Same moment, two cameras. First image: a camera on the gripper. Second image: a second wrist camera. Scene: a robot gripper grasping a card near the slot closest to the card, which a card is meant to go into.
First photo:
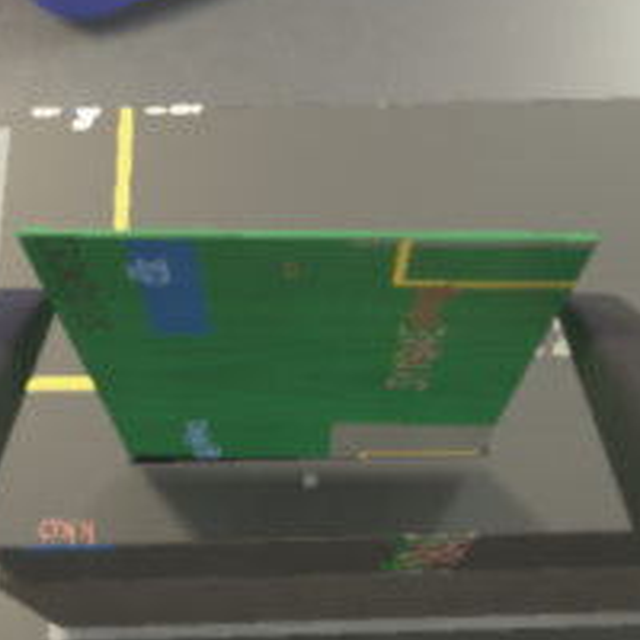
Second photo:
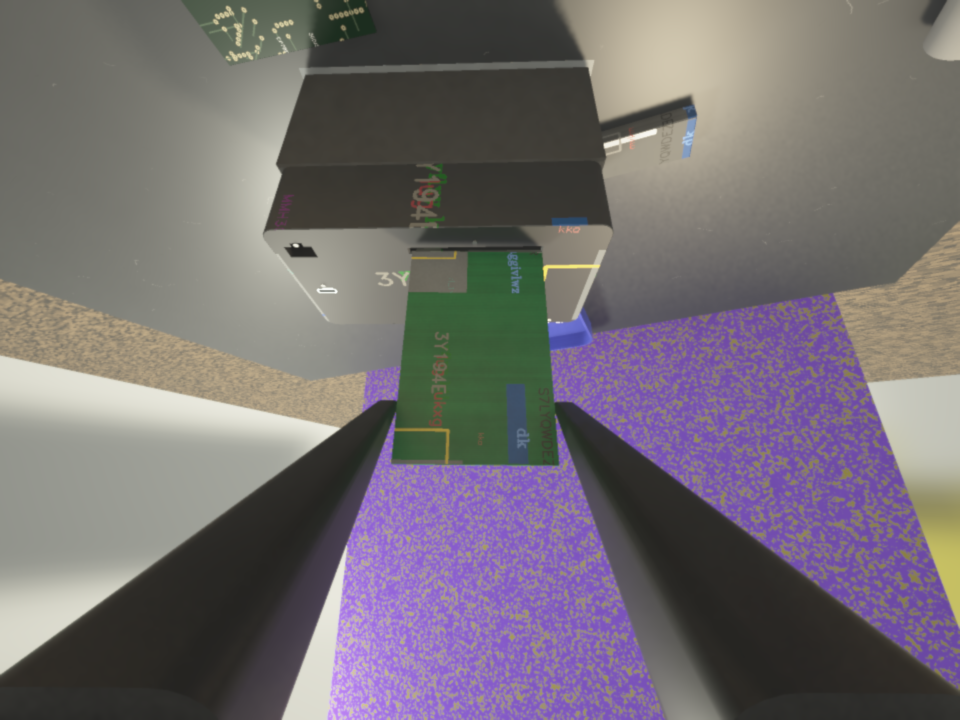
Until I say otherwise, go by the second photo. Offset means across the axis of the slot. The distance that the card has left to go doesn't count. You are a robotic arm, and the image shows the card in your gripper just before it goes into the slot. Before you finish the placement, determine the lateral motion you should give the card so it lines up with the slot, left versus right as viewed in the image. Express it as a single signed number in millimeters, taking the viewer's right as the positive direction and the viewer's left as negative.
-1 mm
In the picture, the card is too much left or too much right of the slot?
Too much right
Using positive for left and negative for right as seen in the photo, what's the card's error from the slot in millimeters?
-1 mm
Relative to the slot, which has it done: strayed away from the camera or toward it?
toward
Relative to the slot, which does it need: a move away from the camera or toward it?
away
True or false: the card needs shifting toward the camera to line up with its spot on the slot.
False
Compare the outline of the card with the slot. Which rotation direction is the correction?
Counterclockwise
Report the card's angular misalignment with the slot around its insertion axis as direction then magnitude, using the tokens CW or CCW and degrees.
CW 2.0
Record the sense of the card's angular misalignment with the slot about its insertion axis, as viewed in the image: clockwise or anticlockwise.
clockwise
